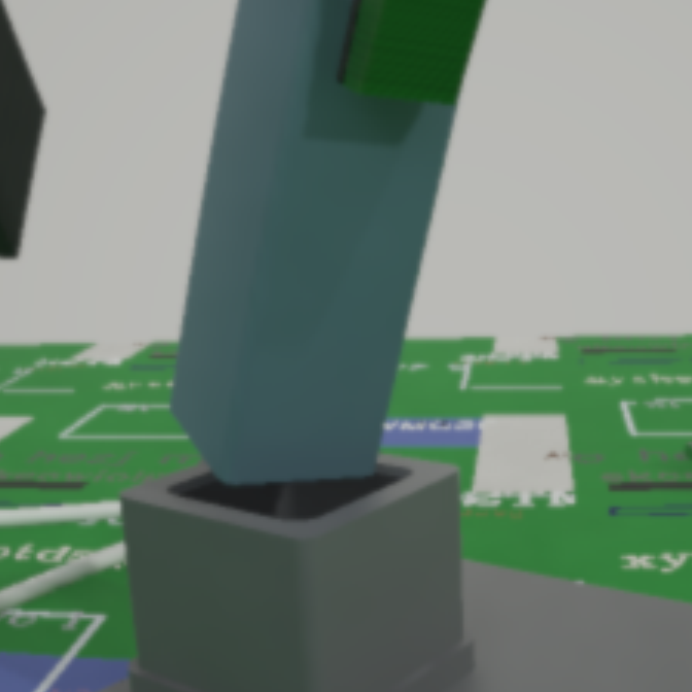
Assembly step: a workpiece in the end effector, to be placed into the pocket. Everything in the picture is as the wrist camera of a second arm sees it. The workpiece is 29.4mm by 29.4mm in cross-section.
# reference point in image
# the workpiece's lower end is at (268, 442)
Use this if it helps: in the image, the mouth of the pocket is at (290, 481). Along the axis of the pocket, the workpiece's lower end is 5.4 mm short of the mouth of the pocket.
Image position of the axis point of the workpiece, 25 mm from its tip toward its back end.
(293, 311)
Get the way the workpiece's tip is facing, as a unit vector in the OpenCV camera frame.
[-0.22, 0.91, 0.34]
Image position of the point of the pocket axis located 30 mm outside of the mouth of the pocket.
(280, 309)
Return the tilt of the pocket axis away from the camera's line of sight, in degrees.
73.0
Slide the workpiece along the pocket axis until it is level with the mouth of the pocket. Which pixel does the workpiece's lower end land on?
(270, 472)
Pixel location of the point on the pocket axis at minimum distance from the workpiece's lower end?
(288, 451)
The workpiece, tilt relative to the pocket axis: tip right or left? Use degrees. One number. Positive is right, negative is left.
-12.6
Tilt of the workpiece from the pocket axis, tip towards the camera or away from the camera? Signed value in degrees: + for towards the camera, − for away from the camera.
-11.8
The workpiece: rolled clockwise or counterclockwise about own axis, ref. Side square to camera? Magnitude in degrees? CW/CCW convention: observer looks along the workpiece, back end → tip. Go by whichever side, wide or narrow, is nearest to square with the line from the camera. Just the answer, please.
27.5° counterclockwise
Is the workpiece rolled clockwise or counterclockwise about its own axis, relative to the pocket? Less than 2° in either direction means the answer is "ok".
Clockwise
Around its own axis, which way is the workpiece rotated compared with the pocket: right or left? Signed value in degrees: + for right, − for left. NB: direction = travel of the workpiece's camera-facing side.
-25.2
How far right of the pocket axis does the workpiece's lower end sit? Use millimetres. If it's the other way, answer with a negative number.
-3.3
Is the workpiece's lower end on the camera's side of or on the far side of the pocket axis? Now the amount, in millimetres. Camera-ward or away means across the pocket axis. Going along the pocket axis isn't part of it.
6.2 mm to the far side
